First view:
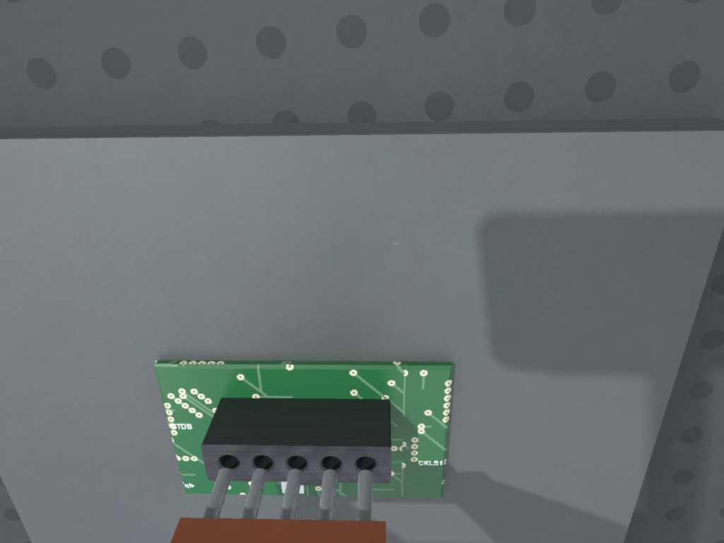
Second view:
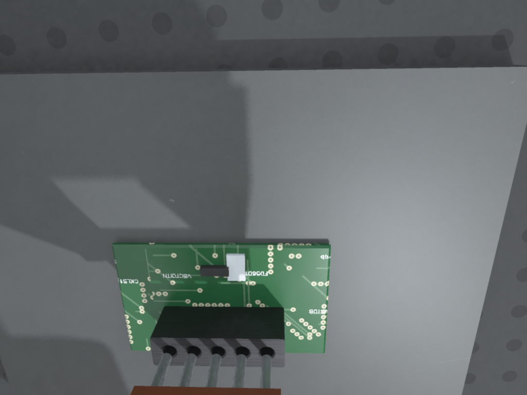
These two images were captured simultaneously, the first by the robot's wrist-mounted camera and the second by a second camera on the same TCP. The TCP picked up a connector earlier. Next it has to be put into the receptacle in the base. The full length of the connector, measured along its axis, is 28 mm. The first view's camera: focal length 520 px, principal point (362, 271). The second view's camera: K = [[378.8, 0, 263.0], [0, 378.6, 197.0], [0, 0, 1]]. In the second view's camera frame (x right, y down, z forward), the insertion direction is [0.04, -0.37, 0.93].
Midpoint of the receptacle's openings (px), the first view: (297, 464)
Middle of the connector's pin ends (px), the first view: (295, 473)
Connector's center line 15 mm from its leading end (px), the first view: (284, 533)
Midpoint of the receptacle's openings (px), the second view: (217, 352)
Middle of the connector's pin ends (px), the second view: (216, 357)
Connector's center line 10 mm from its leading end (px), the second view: (211, 383)
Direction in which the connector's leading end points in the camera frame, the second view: [0.04, -0.37, 0.93]
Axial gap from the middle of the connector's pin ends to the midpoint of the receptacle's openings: 2.5 mm
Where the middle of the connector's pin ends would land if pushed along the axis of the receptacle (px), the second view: (217, 351)
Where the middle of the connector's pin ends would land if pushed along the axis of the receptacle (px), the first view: (297, 465)
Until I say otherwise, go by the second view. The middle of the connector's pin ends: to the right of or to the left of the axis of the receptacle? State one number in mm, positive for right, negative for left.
-0.1
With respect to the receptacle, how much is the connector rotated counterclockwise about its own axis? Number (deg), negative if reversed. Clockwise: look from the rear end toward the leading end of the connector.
0
